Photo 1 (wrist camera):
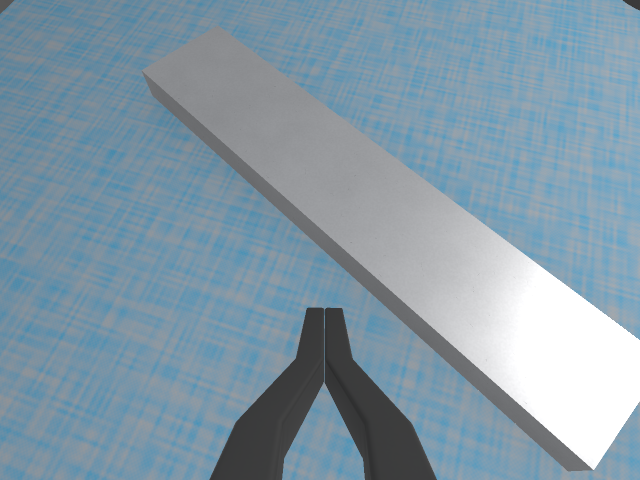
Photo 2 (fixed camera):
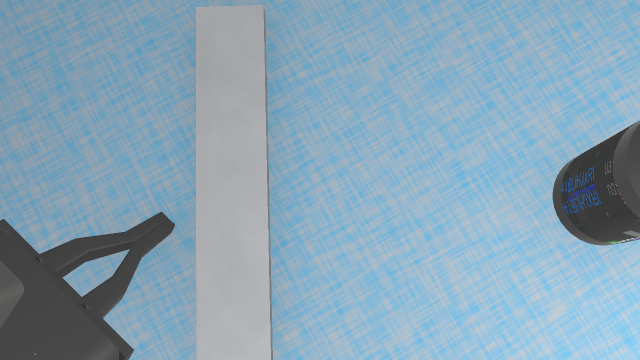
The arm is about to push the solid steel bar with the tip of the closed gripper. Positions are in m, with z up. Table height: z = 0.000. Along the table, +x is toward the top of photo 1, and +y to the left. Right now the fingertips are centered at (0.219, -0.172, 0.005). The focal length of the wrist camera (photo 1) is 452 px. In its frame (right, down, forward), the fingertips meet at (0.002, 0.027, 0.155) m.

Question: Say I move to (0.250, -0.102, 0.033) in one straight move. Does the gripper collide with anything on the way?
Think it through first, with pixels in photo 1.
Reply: Path of the gripper's tip: (324, 320) to (105, 197)
Height above the table: 0.005 m to 0.033 m
Nothing is in the way.
Answer: No

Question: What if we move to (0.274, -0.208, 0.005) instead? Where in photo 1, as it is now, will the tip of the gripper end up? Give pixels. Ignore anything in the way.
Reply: (414, 187)

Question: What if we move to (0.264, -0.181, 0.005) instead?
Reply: (349, 207)
